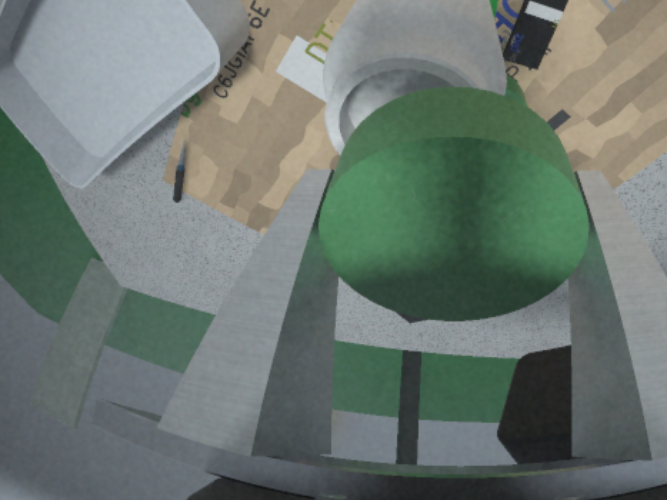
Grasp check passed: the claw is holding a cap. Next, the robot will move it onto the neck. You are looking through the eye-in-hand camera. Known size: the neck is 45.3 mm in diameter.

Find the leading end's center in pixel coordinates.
(454, 192)

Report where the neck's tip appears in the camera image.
(407, 130)

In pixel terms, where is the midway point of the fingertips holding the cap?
(454, 186)

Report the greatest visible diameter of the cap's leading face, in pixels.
232

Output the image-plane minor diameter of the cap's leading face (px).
179

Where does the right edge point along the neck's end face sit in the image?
(487, 136)

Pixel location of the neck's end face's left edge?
(327, 125)

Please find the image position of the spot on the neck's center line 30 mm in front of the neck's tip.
(395, 216)

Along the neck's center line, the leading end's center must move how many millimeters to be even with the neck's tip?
24 mm

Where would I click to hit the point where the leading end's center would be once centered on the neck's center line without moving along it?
(398, 196)

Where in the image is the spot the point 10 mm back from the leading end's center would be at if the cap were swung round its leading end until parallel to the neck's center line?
(454, 228)

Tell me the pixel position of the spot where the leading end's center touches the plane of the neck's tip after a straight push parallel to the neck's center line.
(453, 126)

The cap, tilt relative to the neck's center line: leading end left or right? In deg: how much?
1 deg right

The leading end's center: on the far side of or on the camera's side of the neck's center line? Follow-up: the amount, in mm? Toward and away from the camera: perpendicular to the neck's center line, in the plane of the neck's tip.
2 mm to the camera's side

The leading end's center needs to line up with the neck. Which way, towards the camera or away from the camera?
away

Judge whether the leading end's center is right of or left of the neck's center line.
right

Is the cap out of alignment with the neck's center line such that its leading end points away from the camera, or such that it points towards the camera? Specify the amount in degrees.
5 deg away
